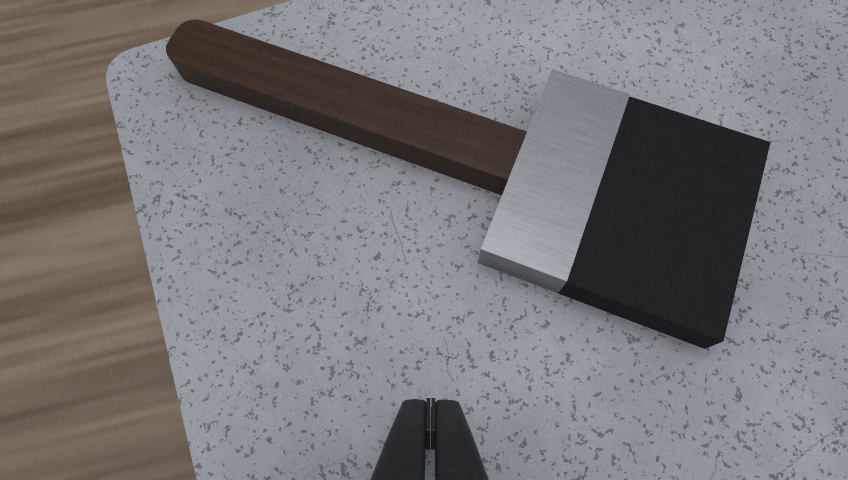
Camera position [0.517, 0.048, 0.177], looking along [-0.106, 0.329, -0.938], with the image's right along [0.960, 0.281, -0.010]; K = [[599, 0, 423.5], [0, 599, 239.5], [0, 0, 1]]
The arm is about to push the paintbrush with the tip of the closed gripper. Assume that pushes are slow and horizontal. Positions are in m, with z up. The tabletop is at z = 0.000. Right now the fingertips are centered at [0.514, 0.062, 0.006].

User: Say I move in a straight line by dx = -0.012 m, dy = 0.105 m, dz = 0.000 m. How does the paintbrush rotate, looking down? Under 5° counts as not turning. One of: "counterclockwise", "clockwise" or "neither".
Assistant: clockwise
